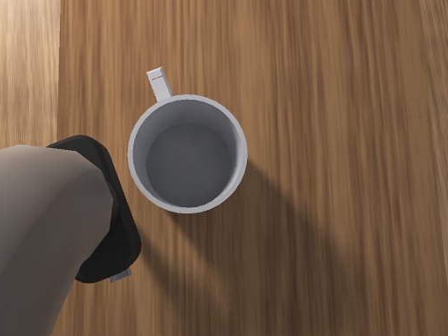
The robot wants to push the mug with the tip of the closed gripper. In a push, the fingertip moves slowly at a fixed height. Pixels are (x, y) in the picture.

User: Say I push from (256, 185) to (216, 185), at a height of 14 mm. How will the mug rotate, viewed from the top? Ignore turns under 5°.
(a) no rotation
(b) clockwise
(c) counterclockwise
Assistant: b
